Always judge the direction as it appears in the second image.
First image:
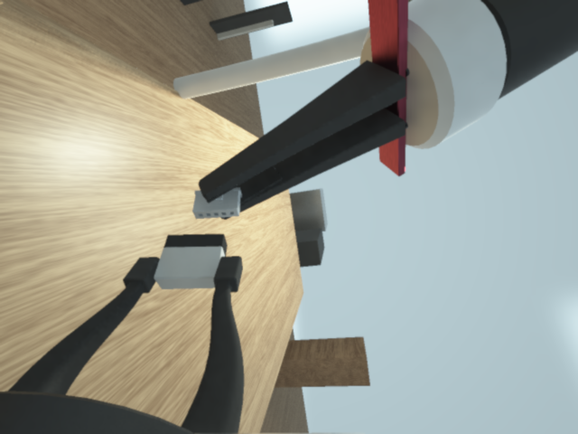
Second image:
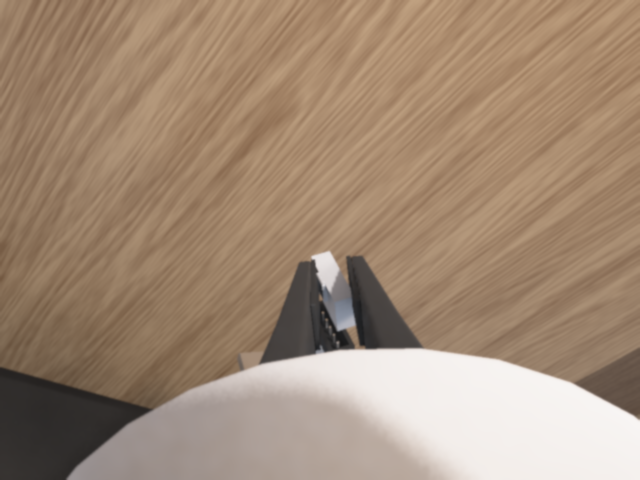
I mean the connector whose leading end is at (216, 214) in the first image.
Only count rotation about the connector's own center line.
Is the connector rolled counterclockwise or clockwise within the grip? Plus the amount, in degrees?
Counterclockwise, 15.5°
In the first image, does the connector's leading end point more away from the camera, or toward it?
Toward
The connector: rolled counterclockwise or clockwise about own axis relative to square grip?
Counterclockwise
